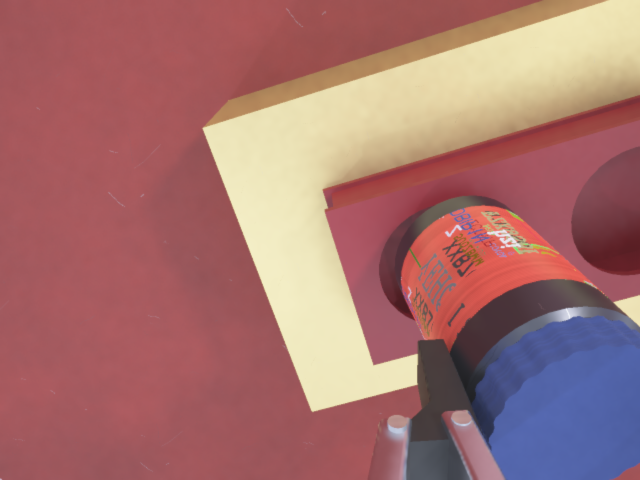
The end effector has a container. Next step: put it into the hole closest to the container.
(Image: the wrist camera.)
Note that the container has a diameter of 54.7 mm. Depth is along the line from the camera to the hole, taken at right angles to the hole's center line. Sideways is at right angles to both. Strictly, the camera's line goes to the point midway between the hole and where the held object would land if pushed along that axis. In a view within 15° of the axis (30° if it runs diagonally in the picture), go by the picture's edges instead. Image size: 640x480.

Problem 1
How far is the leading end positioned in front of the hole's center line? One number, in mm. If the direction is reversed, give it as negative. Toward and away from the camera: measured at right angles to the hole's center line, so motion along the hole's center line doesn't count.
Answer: 5.1
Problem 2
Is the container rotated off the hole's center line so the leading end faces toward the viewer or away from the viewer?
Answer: Toward
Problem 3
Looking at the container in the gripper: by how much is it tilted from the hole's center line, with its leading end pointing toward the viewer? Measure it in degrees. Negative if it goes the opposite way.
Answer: 7
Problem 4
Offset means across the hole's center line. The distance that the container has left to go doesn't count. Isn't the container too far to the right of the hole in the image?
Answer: Yes
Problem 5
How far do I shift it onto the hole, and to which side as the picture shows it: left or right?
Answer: 6.8 mm to the left
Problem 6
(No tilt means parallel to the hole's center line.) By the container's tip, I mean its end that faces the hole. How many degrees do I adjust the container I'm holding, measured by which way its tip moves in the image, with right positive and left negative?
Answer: 3°
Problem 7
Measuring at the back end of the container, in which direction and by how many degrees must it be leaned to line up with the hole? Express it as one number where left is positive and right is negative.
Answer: +3°
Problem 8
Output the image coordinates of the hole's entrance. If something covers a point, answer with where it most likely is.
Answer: (446, 267)
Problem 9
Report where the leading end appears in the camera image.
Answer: (458, 255)
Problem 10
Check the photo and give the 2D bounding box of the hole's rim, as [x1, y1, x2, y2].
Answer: [379, 203, 513, 324]
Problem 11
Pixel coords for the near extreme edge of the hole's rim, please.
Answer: (414, 213)
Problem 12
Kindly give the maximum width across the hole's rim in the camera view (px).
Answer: 137 px
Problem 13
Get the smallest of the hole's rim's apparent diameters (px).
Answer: 119 px
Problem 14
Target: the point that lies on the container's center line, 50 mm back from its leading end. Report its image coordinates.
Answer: (513, 328)
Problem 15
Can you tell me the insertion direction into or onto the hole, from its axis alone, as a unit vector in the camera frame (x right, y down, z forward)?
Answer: [-0.02, -0.38, 0.92]
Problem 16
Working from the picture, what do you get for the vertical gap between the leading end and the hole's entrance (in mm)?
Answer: 6.2 mm
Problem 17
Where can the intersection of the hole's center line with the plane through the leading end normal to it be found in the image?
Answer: (449, 273)
